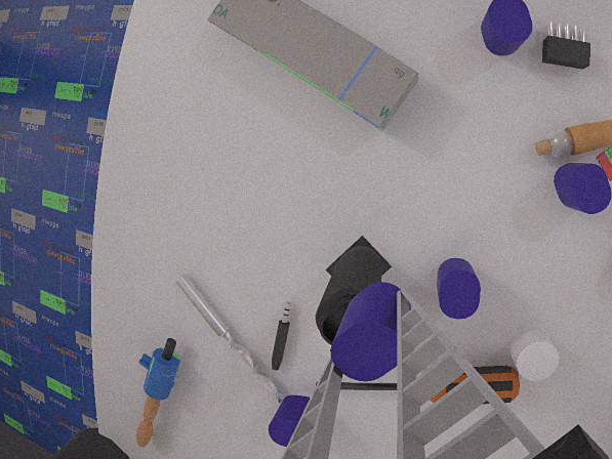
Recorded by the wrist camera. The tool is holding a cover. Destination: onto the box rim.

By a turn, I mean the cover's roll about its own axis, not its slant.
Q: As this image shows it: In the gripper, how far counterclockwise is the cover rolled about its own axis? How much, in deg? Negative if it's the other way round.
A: 0.0
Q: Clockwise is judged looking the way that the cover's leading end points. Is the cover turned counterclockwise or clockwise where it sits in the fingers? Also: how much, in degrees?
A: 0.0°
